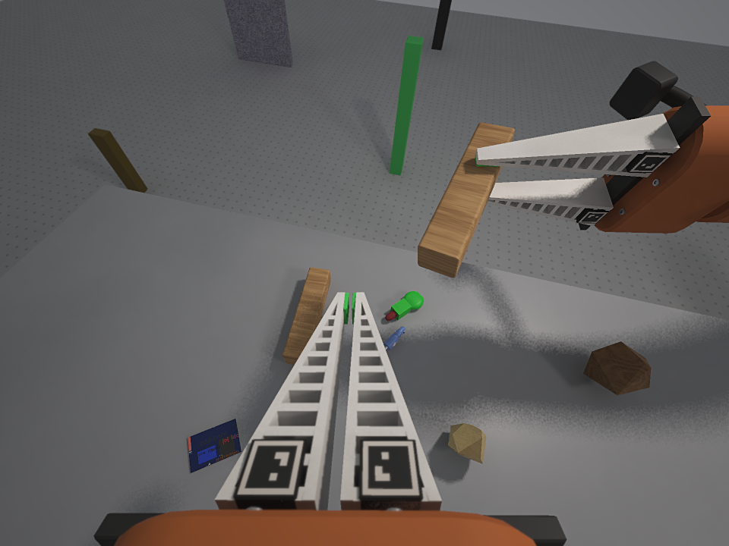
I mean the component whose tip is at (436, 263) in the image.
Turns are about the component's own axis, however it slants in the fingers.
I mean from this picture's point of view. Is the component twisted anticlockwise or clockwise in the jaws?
anticlockwise

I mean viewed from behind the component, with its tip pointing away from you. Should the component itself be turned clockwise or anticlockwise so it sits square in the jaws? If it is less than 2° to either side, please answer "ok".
anticlockwise

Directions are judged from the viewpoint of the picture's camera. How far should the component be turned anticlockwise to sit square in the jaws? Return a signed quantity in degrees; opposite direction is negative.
-7

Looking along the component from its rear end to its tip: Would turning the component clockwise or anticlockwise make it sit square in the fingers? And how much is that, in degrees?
7° anticlockwise
